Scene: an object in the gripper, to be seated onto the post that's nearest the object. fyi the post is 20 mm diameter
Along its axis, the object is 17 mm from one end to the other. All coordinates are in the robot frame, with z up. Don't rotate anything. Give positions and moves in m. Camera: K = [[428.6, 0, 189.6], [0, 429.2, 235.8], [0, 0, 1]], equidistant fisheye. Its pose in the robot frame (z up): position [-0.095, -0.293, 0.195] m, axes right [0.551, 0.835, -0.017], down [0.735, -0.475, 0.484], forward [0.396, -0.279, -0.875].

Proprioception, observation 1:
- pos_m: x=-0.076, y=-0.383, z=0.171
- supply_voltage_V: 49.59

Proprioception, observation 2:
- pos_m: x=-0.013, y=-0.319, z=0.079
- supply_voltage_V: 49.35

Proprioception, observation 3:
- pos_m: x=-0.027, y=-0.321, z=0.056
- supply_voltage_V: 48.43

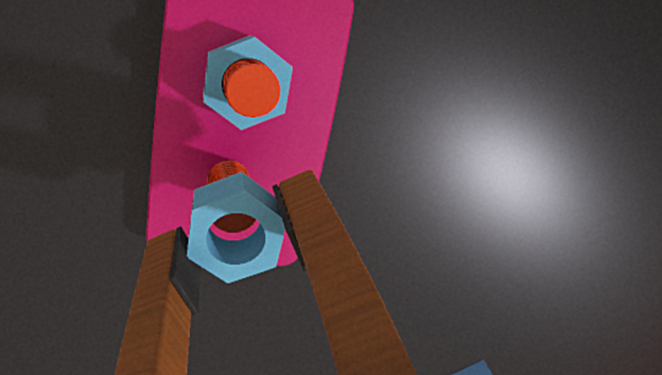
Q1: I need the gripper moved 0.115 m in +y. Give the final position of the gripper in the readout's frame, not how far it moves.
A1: x=-0.027, y=-0.206, z=0.056
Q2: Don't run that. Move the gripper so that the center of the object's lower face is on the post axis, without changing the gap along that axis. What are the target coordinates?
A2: x=-0.027, y=-0.321, z=0.056
